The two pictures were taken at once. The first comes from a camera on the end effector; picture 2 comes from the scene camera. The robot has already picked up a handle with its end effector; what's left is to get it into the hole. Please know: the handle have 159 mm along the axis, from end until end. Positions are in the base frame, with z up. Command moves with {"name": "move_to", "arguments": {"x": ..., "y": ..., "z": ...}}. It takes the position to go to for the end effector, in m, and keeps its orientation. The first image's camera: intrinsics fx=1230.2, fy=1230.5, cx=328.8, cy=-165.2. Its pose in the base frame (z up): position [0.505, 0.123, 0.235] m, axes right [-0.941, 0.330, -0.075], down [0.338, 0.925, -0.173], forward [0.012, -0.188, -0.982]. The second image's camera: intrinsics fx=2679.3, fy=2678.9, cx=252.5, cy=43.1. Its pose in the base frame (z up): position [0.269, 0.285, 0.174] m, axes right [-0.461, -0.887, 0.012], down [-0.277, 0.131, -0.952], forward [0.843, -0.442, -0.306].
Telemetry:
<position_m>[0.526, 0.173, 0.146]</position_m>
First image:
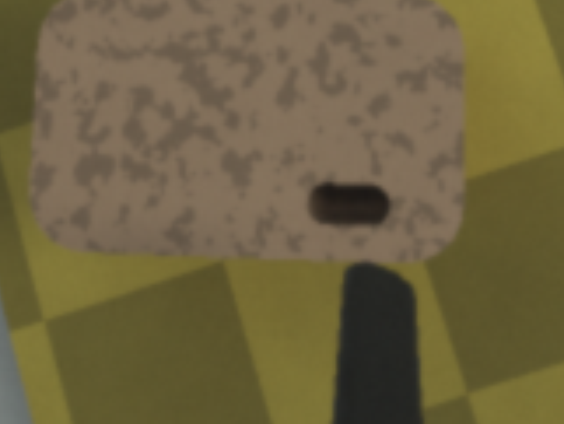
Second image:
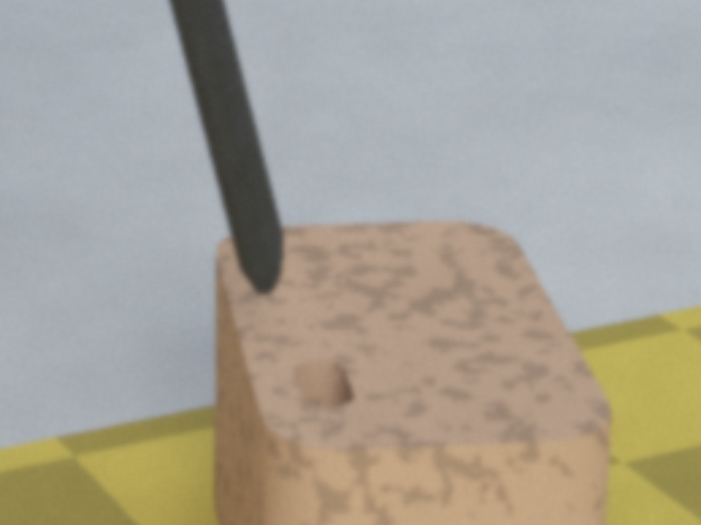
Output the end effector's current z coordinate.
0.146 m
